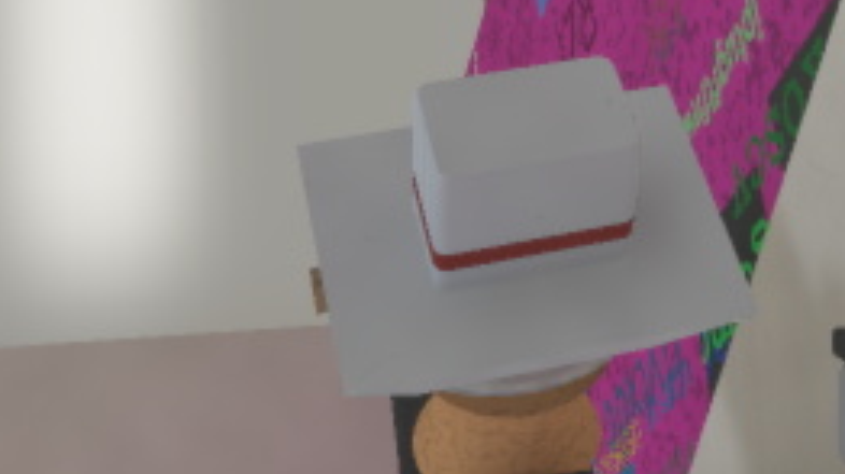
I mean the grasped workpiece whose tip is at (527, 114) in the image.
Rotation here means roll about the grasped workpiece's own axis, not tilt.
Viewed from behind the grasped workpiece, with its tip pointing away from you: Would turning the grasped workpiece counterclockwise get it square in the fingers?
Yes
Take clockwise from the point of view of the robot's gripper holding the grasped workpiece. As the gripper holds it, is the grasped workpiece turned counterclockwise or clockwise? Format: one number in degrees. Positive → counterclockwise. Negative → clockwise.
-5
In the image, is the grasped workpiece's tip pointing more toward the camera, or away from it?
Toward
